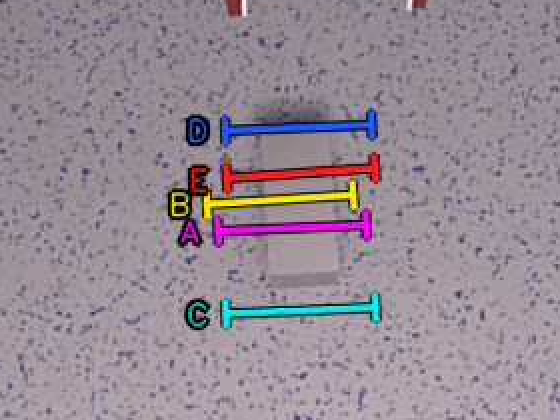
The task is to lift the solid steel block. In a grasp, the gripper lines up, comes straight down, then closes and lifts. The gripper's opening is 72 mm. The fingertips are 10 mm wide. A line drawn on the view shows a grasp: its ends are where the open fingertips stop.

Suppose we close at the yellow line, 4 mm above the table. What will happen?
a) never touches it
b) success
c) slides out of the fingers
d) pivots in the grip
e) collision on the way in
b
